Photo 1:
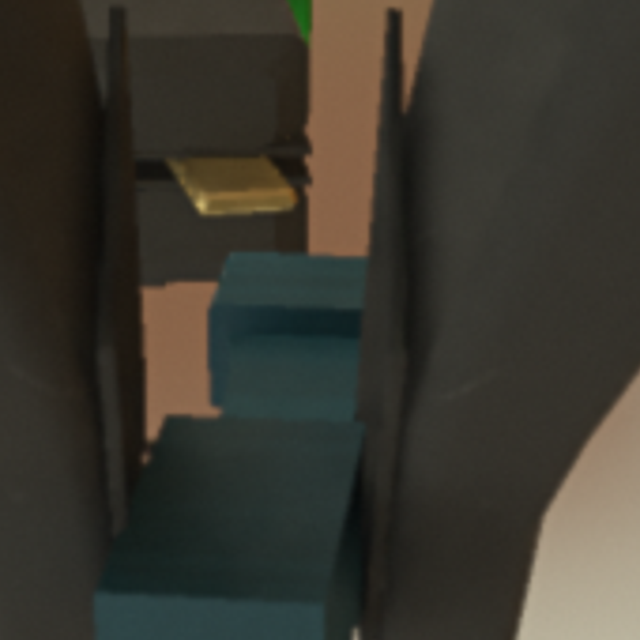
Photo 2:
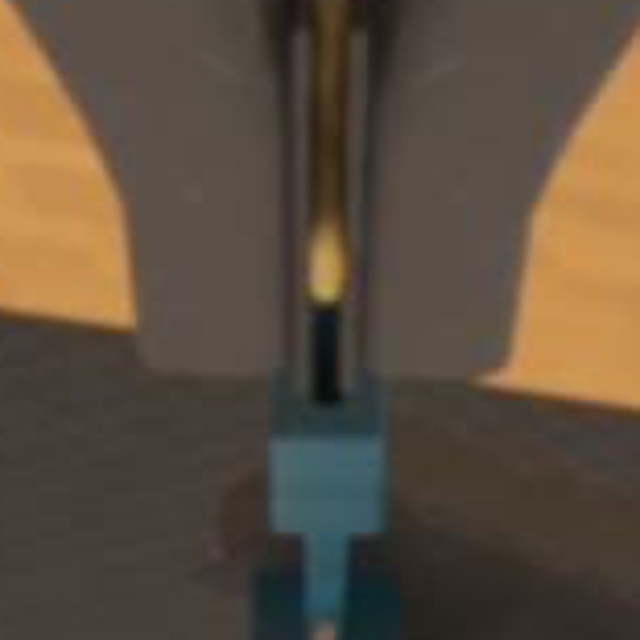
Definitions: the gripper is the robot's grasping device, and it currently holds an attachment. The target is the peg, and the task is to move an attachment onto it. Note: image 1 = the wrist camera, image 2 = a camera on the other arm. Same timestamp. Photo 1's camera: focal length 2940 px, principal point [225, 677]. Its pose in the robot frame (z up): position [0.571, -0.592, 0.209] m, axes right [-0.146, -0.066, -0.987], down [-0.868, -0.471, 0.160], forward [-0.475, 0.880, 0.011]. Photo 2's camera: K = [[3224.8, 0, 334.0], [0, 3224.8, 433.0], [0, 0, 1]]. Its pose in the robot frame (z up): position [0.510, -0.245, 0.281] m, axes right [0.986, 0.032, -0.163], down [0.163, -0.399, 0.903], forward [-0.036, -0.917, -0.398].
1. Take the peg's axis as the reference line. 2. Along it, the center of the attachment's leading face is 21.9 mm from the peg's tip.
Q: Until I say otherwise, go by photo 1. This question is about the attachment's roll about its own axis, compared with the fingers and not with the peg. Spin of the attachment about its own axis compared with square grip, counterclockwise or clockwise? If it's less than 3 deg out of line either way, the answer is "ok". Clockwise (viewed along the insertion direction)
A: ok
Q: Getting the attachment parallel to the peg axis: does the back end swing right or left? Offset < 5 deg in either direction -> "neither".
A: Right
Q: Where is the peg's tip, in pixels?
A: [248, 203]
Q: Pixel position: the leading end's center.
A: [324, 304]
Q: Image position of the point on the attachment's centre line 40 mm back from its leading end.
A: [247, 566]
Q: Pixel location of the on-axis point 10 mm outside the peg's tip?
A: [281, 248]
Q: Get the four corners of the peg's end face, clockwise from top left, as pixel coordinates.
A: [199, 195], [296, 189], [296, 210], [199, 216]
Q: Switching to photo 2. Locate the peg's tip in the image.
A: [327, 238]
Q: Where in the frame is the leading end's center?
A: [329, 356]
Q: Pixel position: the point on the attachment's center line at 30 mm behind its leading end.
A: [325, 618]
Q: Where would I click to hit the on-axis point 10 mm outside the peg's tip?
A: [326, 295]
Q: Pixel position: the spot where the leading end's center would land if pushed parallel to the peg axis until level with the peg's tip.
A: [331, 238]
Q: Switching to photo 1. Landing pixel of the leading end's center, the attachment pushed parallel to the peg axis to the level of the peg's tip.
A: [248, 199]
